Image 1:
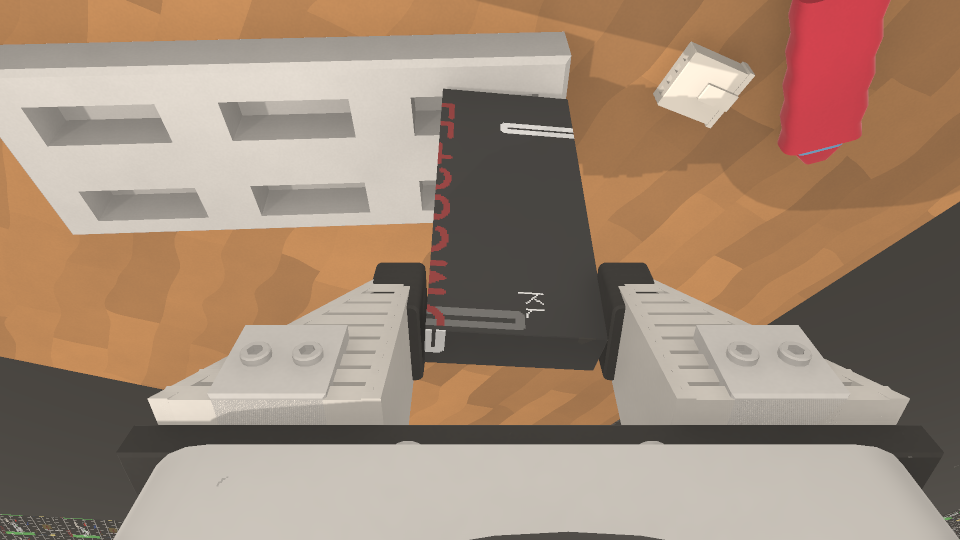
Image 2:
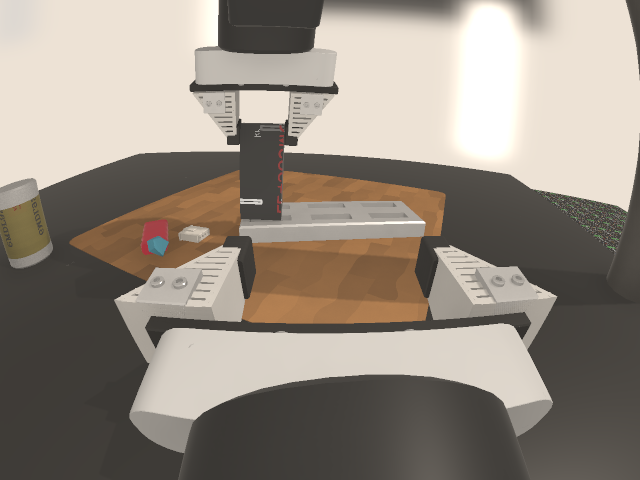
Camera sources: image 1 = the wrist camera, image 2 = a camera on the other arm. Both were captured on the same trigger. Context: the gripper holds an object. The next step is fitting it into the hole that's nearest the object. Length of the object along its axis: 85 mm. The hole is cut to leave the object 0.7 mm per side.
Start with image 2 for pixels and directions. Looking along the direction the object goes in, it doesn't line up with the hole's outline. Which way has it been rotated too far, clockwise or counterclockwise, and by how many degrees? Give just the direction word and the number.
clockwise 6

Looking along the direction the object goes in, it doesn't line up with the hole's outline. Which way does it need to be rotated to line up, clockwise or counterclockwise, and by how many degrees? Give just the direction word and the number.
counterclockwise 6
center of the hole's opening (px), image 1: (475, 115)
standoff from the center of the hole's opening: 2.3 mm

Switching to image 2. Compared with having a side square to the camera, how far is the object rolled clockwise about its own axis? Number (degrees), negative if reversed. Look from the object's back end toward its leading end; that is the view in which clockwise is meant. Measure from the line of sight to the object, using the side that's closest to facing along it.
8
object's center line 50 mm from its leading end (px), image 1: (508, 230)
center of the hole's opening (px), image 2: (270, 218)

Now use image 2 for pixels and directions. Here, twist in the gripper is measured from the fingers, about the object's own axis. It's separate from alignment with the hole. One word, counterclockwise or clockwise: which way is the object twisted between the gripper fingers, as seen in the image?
clockwise

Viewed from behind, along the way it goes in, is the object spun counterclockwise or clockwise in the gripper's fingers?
clockwise

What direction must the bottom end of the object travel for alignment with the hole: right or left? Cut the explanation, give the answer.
right
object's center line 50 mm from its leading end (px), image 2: (261, 163)
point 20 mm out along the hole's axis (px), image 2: (269, 197)
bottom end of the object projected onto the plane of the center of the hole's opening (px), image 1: (502, 107)
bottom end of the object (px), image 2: (261, 217)
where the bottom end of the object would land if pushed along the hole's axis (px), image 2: (261, 219)

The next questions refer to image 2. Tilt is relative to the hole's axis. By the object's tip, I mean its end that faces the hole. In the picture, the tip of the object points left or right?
left

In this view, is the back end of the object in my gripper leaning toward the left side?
No
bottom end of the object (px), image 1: (503, 111)

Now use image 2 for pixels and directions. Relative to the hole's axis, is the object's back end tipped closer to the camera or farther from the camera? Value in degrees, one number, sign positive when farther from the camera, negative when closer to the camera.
1
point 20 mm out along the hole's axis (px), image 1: (477, 155)
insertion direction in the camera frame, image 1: [-0.05, -0.75, 0.66]

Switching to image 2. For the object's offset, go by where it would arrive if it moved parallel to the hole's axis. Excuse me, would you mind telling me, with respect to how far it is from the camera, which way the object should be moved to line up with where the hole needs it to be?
Farther from the camera

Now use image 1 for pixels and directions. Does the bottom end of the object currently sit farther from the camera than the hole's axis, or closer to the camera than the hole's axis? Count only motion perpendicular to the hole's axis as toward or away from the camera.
closer

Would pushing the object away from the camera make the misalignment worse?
No
